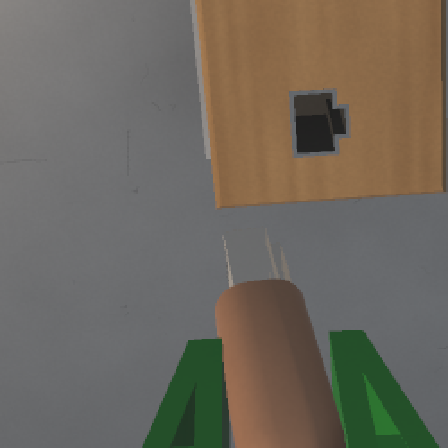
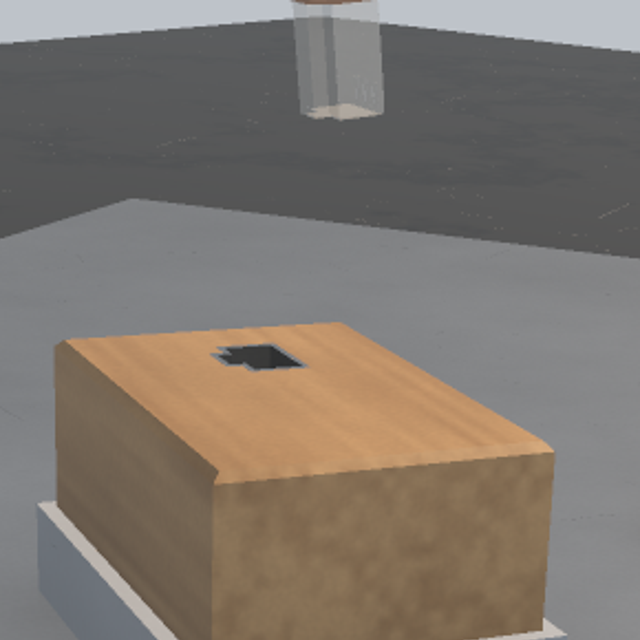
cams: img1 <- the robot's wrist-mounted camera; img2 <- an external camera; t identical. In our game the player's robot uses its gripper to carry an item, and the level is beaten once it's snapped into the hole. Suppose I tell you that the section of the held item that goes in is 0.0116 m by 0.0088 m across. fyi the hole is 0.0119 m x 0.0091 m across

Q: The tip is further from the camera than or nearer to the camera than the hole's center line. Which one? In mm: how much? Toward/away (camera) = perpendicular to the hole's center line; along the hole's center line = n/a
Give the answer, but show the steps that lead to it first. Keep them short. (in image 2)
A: Image 2: tip at (345, 111), hole at (262, 357)
Image 1: tip at (246, 259), hole at (314, 123)
Let g be the gap along the axis, d the offset away from image 2's camera, and s the offset to the right in image 2
s ≈ 10.3 mm
In image 2 it looks 33.4 mm out along the axis: 0.97 g + 0.25 d = 33.4
In image 1 it looks 19.0 mm out along the axis: 0.47 g + 0.77 d - 0.43 s = 19.0
Solving: g = 31.6 mm, d = 11.2 mm
Answer: 11.2 mm further

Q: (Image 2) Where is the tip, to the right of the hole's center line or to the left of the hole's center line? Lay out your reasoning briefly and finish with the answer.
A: Tip at (345, 111), hole at (262, 357)
Gap along the axis ≈ 31.6 mm
Pushed straight in, it lands at (337, 339)
Its miss has a component of 74.6 px to the right
Scale that way ≈ 7.24 px/mm
Offset = 74.6 / 7.24 = 10.3 mm
Answer: right

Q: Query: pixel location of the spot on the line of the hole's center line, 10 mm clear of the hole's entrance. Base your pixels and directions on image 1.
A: (319, 149)

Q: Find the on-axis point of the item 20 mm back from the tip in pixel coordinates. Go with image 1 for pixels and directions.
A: (265, 343)

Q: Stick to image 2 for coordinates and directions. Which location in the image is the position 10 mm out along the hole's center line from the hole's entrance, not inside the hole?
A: (264, 284)

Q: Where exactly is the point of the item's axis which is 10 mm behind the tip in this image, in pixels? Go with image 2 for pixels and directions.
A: (340, 36)

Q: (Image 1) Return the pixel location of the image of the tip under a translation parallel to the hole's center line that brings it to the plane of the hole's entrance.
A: (241, 160)
